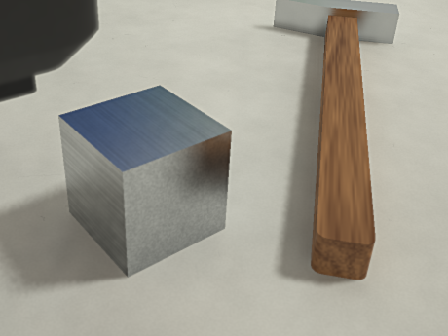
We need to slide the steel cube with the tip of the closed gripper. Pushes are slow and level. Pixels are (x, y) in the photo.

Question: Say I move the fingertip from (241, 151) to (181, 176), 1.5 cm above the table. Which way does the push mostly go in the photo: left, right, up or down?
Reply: left

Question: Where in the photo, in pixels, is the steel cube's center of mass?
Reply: (145, 174)

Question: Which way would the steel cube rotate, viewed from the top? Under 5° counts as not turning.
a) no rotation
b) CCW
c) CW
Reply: a
